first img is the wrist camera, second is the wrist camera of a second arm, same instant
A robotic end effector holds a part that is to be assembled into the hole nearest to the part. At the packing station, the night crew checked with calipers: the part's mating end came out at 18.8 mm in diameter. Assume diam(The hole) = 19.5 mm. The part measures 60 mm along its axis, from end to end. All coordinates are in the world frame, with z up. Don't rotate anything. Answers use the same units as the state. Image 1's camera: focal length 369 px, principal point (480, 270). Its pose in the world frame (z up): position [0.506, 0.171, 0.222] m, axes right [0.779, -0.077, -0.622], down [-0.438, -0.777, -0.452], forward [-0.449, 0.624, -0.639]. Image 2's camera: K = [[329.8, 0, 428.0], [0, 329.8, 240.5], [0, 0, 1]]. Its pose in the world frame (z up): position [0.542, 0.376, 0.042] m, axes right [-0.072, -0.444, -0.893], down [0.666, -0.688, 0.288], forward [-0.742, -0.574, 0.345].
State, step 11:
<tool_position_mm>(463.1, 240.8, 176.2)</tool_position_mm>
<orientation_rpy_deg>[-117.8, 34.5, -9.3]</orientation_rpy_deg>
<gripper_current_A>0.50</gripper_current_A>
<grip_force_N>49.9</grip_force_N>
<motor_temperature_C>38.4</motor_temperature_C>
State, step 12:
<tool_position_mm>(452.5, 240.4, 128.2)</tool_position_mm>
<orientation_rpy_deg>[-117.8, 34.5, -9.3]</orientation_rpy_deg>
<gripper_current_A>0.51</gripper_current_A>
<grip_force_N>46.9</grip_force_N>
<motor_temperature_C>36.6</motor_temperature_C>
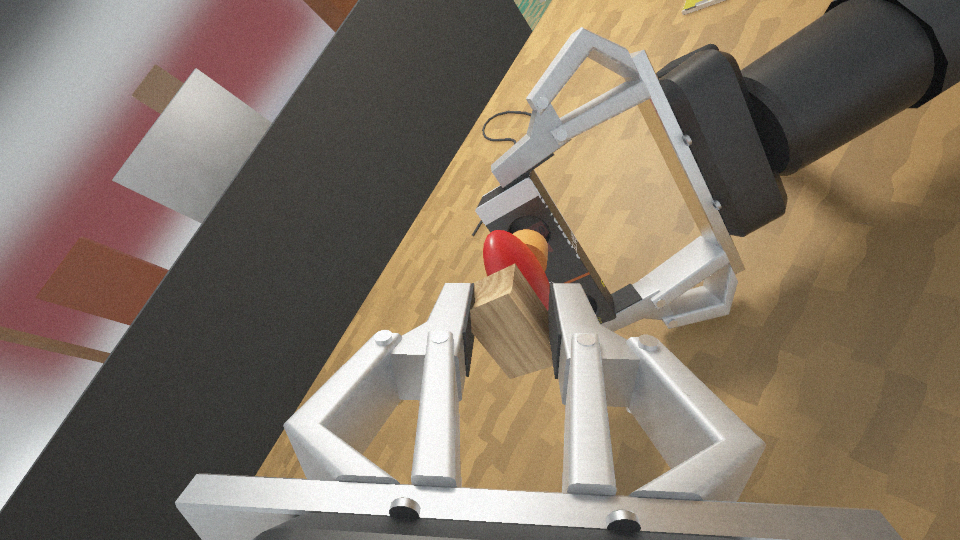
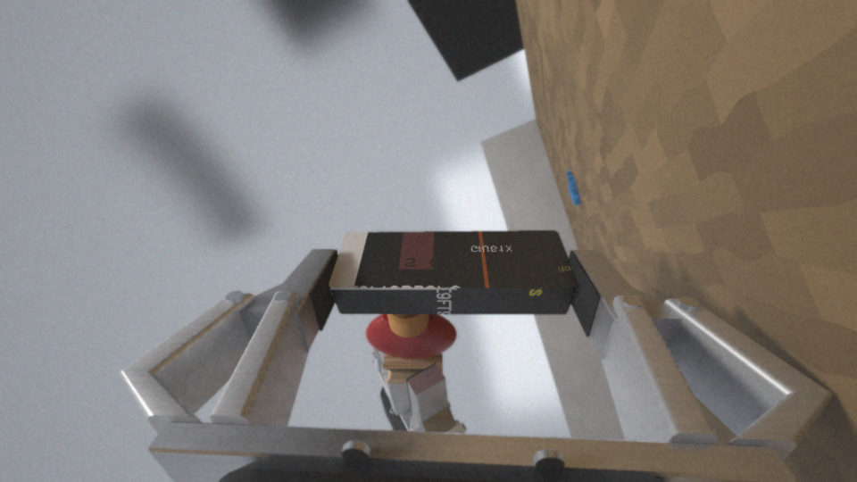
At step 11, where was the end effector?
(463.1, 240.8, 176.2)

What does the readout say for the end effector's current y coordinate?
240.4 mm
